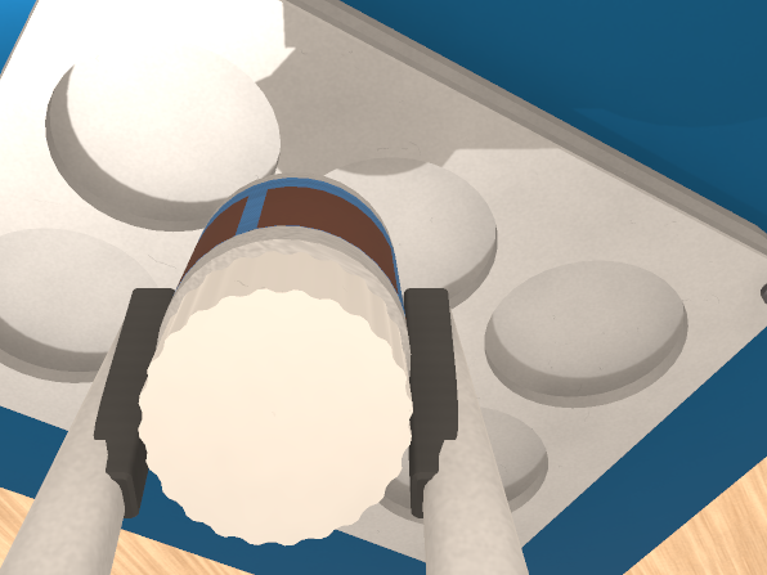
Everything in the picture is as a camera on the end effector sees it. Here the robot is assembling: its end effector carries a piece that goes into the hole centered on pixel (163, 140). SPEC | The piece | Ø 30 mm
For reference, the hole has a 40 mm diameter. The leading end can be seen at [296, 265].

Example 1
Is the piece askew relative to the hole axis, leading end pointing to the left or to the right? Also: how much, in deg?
Right, 4 degrees

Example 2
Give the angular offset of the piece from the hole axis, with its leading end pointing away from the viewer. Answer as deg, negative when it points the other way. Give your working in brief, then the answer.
If it were straight, the piece would be seen about 42° from end-on
It's seen about 19° from end-on
Its rear end leans 42 - 19 = 23° toward the viewer, so its leading end points away from the viewer
=> 23
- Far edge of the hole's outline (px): [151, 229]
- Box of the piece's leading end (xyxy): [210, 182, 381, 346]
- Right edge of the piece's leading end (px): [380, 280]
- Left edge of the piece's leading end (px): [212, 249]
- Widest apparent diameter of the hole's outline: 237 px
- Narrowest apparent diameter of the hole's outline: 189 px
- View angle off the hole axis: 36 degrees
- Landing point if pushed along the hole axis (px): [304, 164]
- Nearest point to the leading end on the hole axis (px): [134, 239]
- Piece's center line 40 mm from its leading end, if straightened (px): [278, 495]
